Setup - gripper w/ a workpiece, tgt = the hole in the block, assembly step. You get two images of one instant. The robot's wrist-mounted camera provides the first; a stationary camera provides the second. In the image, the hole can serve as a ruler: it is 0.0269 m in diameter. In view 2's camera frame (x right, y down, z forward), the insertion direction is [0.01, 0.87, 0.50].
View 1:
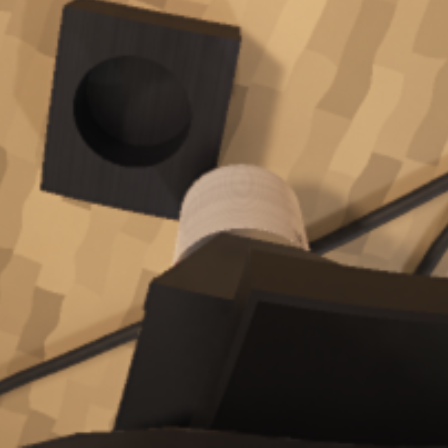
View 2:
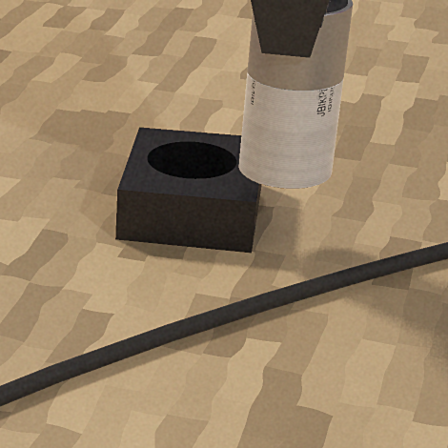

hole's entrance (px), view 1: (131, 113)
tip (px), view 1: (240, 216)
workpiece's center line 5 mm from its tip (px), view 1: (240, 226)
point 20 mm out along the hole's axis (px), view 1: (115, 145)
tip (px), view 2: (284, 169)
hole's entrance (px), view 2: (191, 159)
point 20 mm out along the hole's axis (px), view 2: (196, 97)
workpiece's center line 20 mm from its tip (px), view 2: (291, 104)
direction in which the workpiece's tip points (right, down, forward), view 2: [0.01, 0.87, 0.49]
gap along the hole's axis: 7.1 mm
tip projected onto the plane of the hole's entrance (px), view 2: (282, 192)
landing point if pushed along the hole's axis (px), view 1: (240, 202)
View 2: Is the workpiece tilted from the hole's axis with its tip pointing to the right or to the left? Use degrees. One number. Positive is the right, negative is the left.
0
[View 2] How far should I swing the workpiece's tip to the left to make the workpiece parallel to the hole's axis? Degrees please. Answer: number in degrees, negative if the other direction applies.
0
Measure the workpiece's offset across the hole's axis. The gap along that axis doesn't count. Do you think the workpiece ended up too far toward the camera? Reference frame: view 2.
Yes
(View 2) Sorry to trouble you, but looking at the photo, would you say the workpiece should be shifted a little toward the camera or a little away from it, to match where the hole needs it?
away
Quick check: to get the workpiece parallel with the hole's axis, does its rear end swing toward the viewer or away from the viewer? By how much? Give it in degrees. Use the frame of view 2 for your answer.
0°
